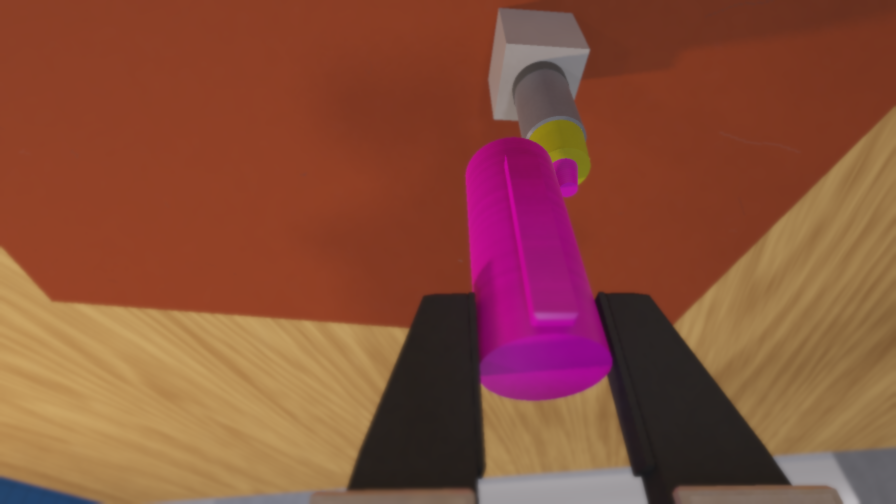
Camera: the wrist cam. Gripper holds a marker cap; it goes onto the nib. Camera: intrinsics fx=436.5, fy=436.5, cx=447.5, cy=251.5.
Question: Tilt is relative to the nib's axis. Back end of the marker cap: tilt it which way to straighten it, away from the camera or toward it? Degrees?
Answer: Away from the camera, 3°
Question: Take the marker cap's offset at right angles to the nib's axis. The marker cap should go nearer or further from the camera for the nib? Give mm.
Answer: Further, 12 mm.
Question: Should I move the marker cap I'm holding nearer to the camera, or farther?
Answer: I should move it farther.
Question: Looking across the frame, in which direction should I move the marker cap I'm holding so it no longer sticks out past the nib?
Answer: To the right.
